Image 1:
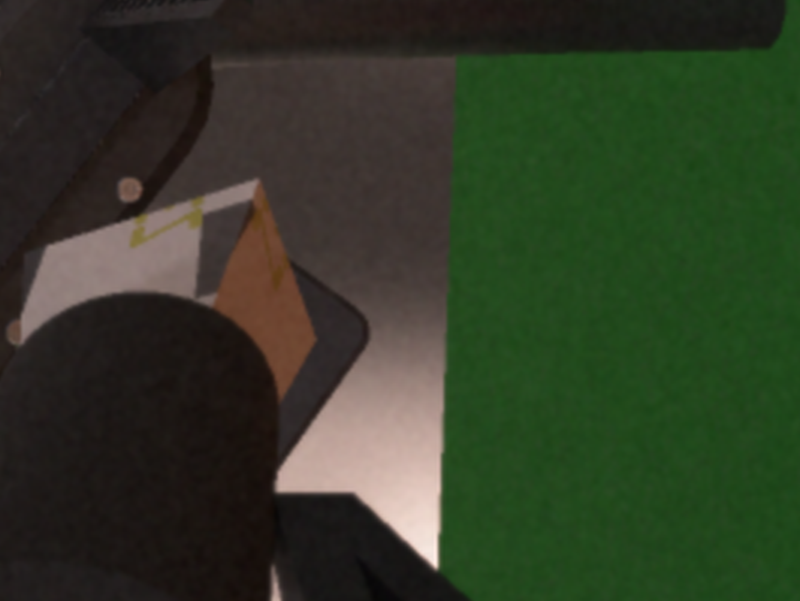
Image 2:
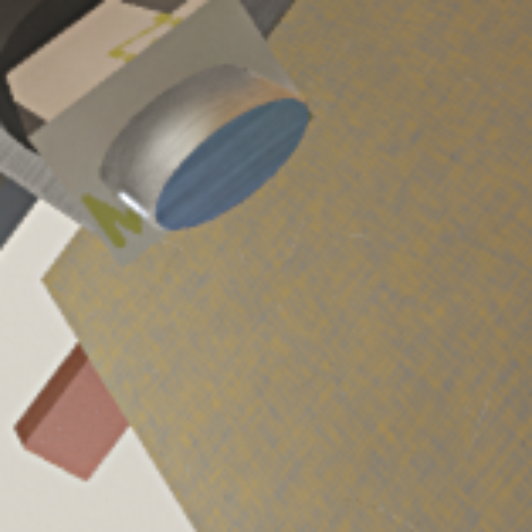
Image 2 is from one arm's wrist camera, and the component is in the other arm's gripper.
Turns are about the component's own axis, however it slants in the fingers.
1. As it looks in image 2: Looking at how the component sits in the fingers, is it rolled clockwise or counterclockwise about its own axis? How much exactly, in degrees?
19.2° clockwise
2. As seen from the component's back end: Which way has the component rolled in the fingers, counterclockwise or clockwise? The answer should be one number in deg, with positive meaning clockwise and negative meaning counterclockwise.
-19.2
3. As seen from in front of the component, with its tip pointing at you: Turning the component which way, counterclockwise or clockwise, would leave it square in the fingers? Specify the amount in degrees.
19.2° counterclockwise
